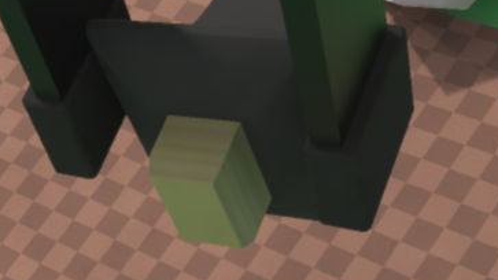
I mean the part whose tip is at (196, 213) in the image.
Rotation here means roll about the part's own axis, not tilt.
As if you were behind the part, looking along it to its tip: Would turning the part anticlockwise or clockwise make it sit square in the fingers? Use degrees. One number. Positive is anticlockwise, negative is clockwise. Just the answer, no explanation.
+6

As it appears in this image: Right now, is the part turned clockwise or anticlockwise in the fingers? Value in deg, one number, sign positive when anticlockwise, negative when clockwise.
+6

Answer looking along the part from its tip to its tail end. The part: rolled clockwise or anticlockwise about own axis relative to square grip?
Anticlockwise

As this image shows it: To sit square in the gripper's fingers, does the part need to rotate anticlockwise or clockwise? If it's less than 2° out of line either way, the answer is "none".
Clockwise
